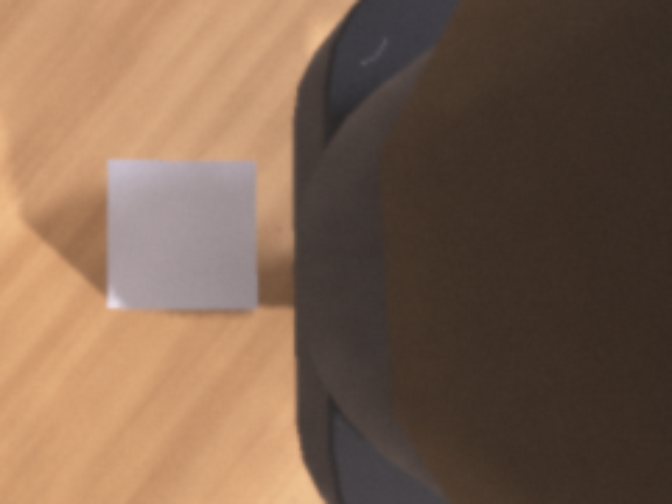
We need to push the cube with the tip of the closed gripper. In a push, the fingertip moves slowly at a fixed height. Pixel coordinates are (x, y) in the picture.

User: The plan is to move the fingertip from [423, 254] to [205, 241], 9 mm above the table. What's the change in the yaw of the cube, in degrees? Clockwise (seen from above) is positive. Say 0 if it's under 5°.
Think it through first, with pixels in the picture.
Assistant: In the picture, it goes mostly left.
The center of mass is at [177, 237].
The push's line passes through the center of mass.
Pushing left, through the center of mass, slides it with almost no turn.
Answer: 0
